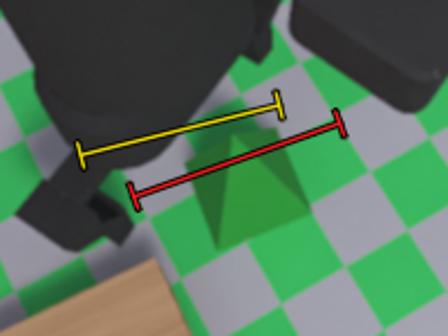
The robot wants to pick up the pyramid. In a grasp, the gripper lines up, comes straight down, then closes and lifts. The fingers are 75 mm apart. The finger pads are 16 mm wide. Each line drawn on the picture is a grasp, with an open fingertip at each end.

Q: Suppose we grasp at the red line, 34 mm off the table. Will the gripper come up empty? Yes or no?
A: No
